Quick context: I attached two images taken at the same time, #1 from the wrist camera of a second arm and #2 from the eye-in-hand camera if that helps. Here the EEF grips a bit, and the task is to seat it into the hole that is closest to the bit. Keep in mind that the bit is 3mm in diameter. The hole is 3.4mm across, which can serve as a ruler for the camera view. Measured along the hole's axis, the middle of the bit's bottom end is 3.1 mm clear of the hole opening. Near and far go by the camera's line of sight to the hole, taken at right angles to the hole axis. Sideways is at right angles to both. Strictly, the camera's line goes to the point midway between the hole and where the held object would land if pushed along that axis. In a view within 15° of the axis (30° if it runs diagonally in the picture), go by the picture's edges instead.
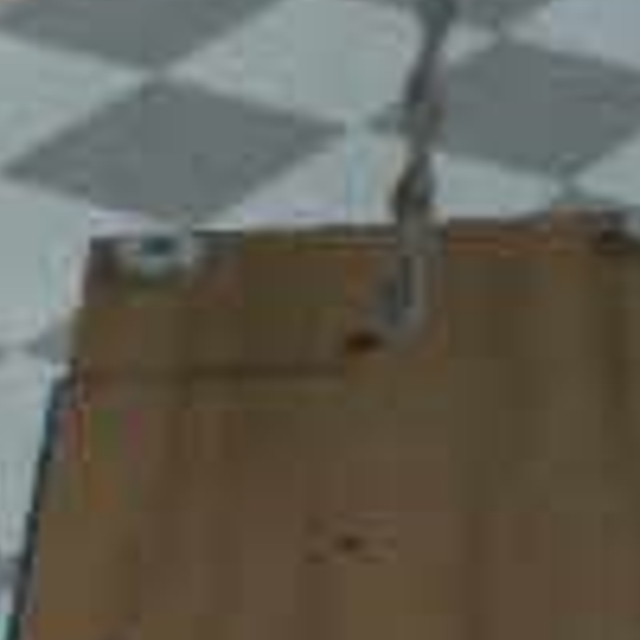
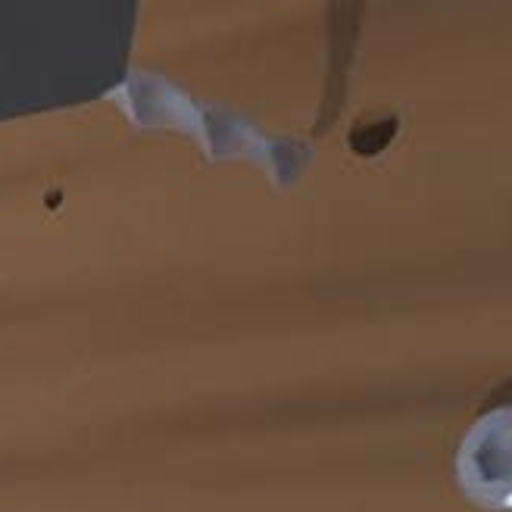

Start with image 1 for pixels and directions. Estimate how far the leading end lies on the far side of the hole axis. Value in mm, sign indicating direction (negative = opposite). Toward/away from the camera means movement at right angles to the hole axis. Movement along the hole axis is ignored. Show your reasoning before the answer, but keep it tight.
Image 1: leading end at [399, 325], hole at [357, 343]
Image 2: leading end at [294, 168], hole at [373, 128]
Let g be the gap along the axis, d the offset away from image 1's camera, and s the offset to the right in image 1
s ≈ 3.0 mm
In image 1 it looks 1.0 mm out along the axis: 0.87 g + 0.49 d = 1.0
In image 2 it looks 2.3 mm out along the axis: 0.65 g - 0.55 d - 0.53 s = 2.3
Solving: g = 3.1 mm, d = -3.4 mm
Answer: -3.4

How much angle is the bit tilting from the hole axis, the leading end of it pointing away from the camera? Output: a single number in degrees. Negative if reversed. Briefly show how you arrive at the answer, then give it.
If it were straight, the bit would be seen about 61° from end-on
It's seen about 63° from end-on
Its tail end leans 63 - 61 = 2° farther from the camera, so its leading end points closer to the camera
Answer: -2
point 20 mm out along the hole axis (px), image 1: [331, 82]
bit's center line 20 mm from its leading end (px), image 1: [430, 54]
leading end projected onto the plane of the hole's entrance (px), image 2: [320, 188]
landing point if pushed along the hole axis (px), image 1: [402, 364]
